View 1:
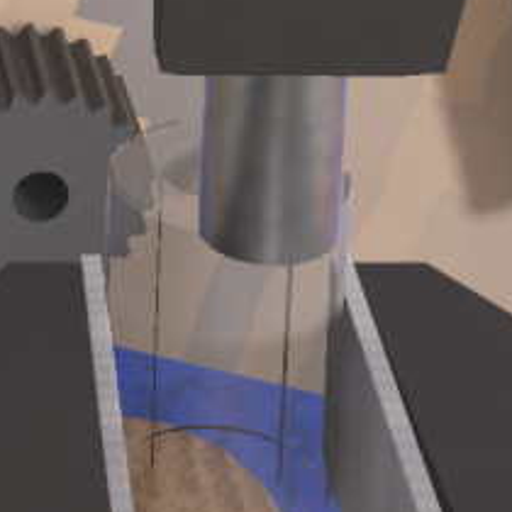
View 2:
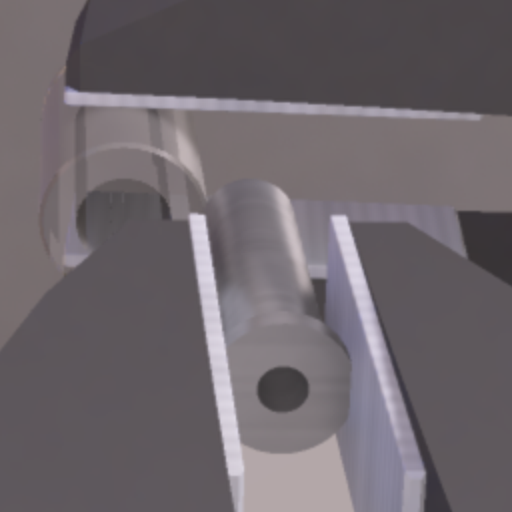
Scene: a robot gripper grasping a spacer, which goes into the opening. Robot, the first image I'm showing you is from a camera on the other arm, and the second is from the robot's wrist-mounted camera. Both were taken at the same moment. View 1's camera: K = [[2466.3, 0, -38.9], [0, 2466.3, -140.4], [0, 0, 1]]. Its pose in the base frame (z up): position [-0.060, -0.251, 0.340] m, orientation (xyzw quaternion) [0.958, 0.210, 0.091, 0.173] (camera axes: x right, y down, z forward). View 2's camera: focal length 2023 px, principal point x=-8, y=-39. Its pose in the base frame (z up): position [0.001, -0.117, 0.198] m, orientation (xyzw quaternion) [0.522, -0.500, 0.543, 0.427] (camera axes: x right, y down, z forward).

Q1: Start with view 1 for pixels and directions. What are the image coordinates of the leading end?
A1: x=267, y=230
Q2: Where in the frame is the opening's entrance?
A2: x=228, y=169
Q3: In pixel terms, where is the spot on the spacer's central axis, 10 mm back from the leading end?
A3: x=275, y=82
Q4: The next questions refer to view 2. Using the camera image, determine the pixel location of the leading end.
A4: x=248, y=220
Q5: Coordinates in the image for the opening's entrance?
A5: x=123, y=222
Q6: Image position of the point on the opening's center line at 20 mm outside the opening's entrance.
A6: x=130, y=325
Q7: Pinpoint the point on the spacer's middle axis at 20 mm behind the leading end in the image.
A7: x=269, y=324
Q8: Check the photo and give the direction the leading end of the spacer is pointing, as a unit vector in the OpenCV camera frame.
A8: [0.03, -0.31, 0.95]
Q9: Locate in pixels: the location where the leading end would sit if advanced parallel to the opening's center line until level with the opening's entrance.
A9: x=246, y=212
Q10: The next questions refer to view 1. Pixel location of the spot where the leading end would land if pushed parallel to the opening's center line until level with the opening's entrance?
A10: x=266, y=257
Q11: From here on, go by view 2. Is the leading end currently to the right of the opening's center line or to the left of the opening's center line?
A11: right
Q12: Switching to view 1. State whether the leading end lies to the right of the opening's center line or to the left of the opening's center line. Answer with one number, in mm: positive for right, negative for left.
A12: 2.6
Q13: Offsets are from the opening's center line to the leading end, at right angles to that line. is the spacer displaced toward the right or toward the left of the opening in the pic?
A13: toward the right
